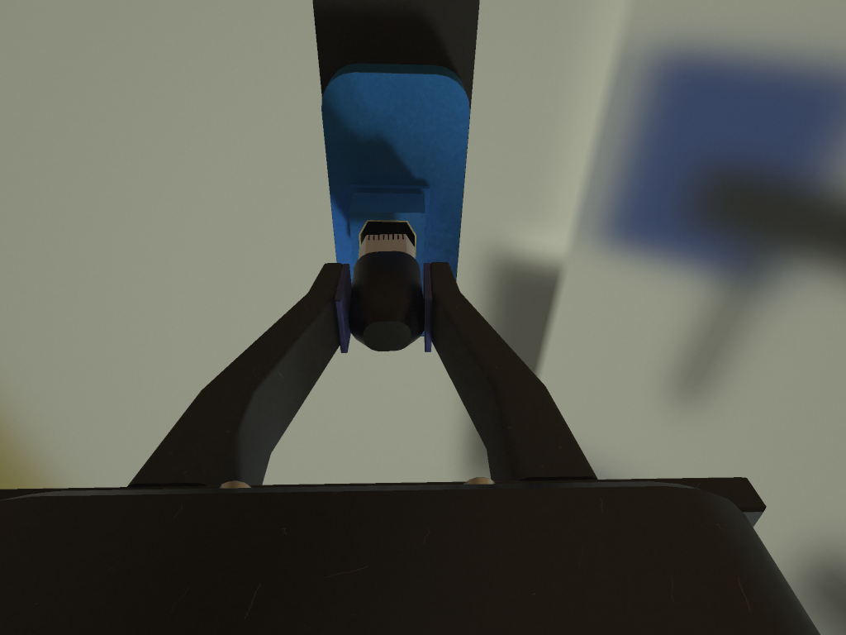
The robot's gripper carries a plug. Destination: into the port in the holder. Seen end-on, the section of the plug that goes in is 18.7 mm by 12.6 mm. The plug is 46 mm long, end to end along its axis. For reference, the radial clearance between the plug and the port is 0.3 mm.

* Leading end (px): (386, 250)

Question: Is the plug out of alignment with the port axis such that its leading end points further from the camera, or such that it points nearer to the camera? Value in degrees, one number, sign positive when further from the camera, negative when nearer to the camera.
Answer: 1
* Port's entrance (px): (387, 238)

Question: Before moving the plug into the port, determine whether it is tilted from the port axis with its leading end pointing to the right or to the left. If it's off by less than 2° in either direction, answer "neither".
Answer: Left

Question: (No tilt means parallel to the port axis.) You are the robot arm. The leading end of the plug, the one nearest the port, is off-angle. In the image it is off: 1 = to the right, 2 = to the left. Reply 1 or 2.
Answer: 2
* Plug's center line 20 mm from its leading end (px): (387, 282)
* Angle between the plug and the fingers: 4°

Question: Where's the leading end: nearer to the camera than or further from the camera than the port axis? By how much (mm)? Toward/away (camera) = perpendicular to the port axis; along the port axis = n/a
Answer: 0.0 mm
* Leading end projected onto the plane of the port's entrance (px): (387, 238)
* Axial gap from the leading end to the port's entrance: 8.5 mm
